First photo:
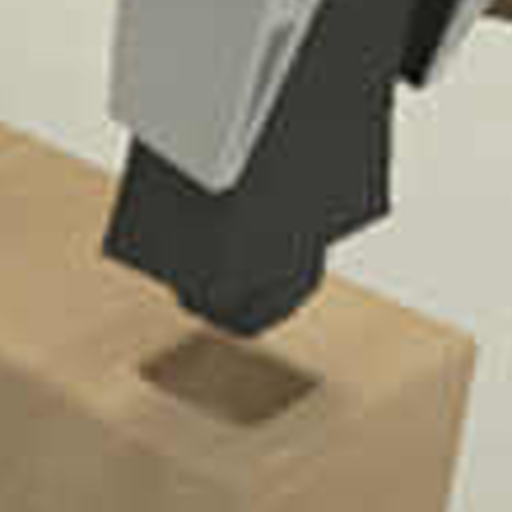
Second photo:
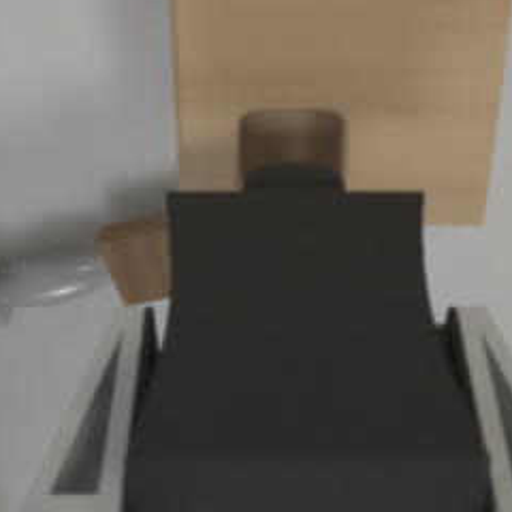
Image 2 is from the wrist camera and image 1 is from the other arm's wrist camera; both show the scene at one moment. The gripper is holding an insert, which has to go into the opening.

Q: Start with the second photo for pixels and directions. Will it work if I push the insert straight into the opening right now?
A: Yes. It's lined up and straight, so slide it straight in.
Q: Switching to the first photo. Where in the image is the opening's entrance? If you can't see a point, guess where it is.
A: (227, 373)
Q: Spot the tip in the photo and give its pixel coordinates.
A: (236, 311)
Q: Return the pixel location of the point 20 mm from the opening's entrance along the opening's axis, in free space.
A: (252, 208)
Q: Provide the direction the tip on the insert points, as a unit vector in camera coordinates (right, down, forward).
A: [-0.05, 0.92, 0.39]
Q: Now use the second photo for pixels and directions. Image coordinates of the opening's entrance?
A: (290, 157)
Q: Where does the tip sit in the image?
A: (292, 190)
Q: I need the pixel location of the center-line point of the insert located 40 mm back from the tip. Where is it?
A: (303, 447)
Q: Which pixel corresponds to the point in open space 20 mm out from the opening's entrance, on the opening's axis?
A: (294, 252)
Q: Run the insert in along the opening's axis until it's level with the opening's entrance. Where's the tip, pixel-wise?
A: (290, 157)
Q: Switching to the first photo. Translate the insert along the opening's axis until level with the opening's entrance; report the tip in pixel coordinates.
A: (227, 373)
